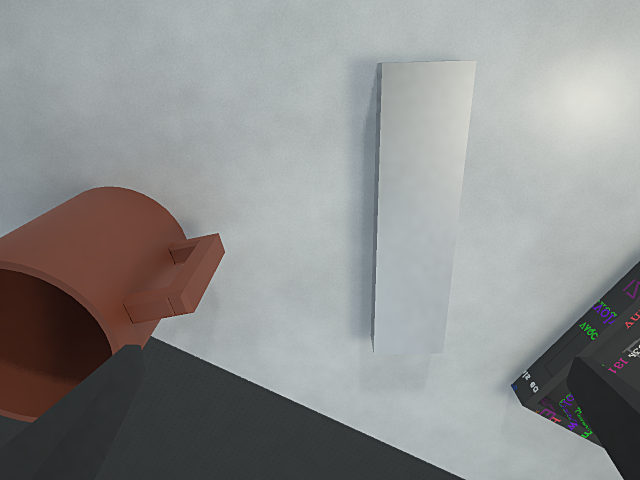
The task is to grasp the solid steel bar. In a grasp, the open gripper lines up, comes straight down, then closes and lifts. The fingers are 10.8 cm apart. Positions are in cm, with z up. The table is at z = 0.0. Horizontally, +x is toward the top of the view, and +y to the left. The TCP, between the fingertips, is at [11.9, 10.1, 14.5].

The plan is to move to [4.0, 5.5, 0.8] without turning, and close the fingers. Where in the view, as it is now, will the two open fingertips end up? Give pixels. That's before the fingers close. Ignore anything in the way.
[323, 312] and [493, 317]

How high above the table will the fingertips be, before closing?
0.8 cm

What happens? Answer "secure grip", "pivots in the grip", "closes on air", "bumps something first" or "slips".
pivots in the grip
